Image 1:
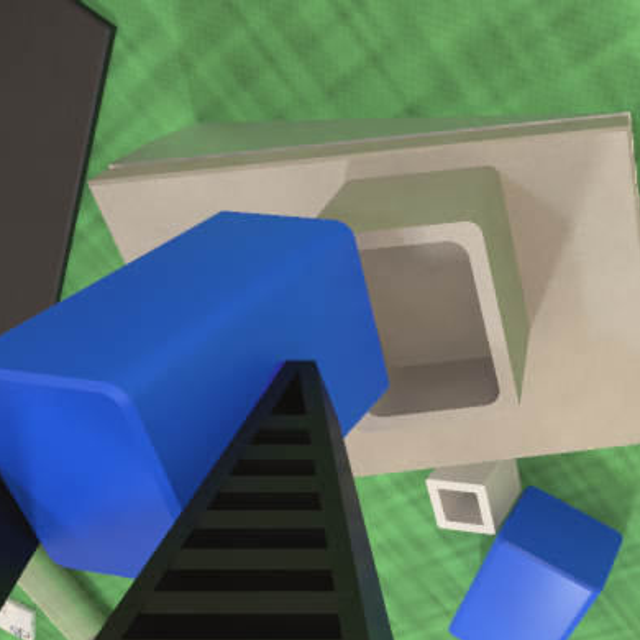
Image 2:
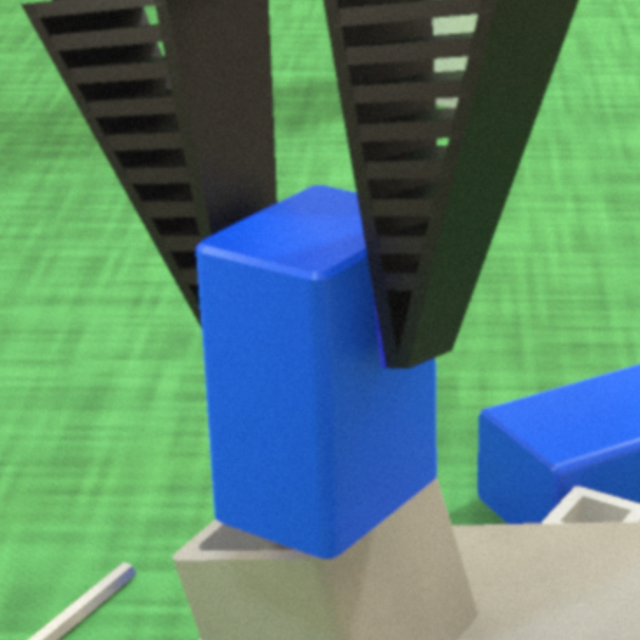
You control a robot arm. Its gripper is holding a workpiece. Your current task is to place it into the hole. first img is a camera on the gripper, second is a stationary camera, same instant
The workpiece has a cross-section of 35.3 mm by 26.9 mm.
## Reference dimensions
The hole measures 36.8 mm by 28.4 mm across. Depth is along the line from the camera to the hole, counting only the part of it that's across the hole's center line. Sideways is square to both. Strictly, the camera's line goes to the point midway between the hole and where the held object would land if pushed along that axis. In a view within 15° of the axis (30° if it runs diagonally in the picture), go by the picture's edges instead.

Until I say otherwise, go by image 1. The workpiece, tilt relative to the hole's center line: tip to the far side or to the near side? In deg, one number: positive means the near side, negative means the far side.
12
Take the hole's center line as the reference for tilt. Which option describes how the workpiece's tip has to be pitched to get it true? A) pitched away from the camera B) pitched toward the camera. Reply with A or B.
A
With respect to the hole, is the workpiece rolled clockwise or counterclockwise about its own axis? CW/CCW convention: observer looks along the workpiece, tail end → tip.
Clockwise
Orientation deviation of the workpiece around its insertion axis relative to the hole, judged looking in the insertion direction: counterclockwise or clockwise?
clockwise
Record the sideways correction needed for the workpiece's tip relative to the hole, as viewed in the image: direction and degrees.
Left, 12°
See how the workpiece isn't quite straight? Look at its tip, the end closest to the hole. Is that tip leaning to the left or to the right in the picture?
Right
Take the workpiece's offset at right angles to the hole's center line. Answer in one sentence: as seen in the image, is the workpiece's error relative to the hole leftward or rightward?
Its error is leftward.
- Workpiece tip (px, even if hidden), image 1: x=308, y=304
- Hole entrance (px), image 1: x=413, y=334
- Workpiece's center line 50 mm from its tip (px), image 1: x=99, y=474
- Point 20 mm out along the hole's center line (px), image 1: x=393, y=385
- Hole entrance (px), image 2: x=303, y=502
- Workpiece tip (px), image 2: x=327, y=499
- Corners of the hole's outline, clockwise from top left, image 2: x=191, y=551, x=295, y=462, x=411, y=456, x=312, y=549
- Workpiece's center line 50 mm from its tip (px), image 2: x=318, y=242
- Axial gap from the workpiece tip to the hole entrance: 6.3 mm
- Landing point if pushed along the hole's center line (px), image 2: x=337, y=530
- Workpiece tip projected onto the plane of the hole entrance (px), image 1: x=318, y=290
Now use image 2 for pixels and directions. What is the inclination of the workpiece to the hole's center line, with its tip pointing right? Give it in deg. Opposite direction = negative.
-14
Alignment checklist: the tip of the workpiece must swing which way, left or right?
right
